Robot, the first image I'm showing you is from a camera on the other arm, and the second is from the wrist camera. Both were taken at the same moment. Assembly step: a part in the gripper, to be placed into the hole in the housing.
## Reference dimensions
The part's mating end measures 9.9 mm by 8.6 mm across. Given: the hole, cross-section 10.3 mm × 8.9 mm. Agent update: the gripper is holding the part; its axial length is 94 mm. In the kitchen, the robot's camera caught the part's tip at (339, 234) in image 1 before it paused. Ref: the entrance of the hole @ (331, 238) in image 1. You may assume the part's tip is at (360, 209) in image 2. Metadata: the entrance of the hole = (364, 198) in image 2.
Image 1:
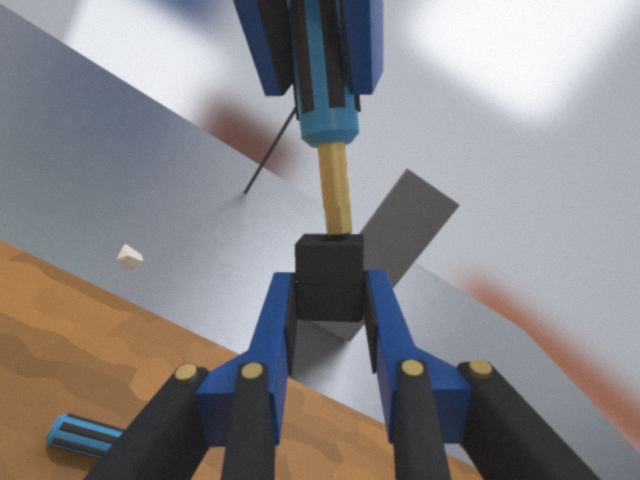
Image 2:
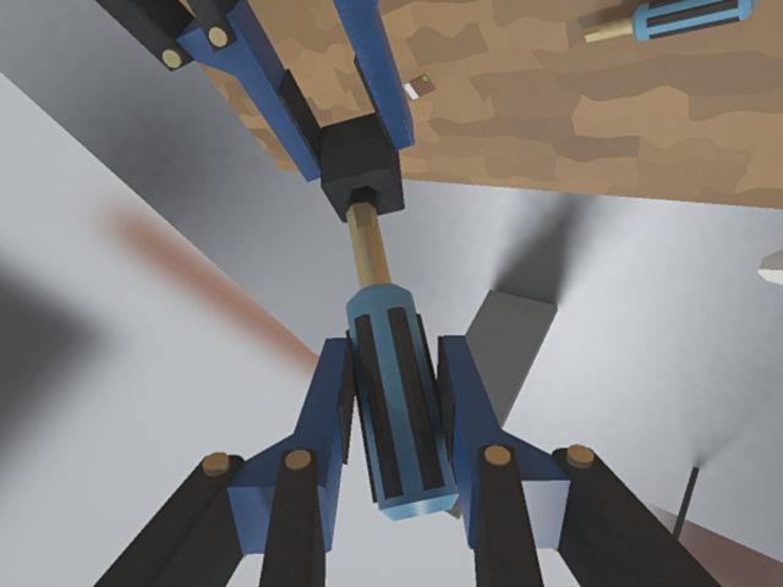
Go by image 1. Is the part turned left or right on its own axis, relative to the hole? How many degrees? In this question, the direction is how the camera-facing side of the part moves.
14.4° left

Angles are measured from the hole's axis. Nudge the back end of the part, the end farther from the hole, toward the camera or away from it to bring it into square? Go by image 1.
Toward the camera

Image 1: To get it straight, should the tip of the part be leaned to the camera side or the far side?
Lean it 5.3° to the far side.

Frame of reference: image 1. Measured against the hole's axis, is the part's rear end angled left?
yes

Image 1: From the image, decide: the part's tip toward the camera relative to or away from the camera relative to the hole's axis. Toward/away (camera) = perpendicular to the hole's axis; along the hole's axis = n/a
away

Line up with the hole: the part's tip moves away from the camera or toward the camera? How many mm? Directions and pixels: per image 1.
3.9 mm toward

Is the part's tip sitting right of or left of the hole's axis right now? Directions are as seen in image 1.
right
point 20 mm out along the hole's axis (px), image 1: (331, 181)
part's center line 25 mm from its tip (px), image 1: (333, 164)
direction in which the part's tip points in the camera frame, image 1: [0.10, 0.99, 0.09]
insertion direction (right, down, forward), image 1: [0.01, 0.98, 0.19]
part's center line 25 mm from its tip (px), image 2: (373, 274)
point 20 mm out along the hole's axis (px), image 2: (367, 248)
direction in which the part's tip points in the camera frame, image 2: [-0.19, -0.88, 0.43]
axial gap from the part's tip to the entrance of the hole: 0.8 mm
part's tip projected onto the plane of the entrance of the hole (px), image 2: (360, 207)
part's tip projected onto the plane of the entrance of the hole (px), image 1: (339, 236)

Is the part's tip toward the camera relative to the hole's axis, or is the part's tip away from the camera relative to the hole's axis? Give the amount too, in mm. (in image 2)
4.7 mm away

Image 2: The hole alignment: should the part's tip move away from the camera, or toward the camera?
toward
